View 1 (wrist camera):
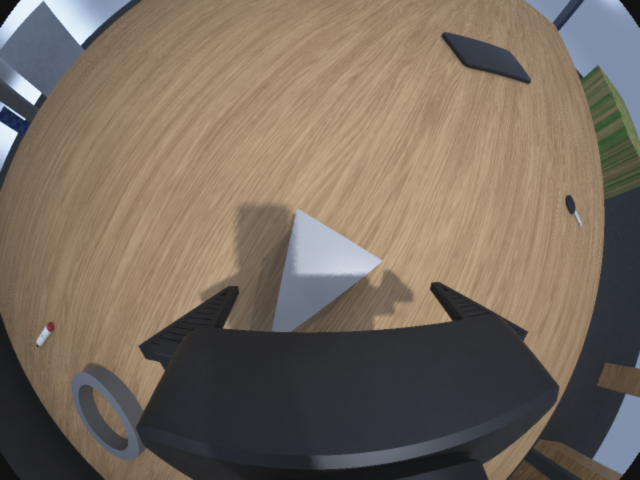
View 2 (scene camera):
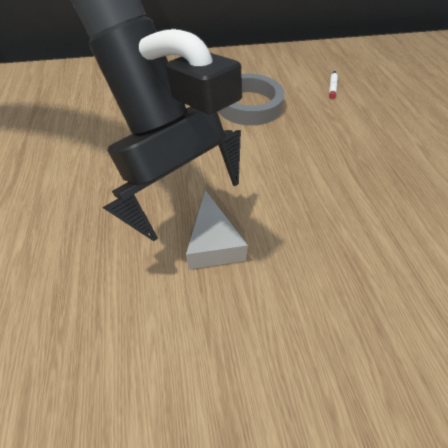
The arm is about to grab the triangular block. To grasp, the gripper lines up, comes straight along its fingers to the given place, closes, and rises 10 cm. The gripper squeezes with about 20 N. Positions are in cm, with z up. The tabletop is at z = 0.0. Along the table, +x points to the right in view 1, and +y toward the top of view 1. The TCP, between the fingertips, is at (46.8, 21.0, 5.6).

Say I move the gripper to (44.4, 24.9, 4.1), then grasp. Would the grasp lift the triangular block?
No

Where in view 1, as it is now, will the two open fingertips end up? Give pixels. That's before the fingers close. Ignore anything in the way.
(212, 218) and (376, 216)
